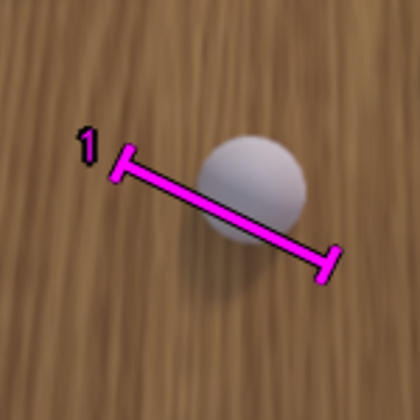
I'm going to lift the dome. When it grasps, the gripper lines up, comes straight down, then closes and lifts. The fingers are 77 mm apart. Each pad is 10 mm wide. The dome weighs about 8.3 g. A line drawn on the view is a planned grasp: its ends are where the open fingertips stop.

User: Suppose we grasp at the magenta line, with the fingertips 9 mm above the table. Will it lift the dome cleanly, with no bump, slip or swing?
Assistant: No
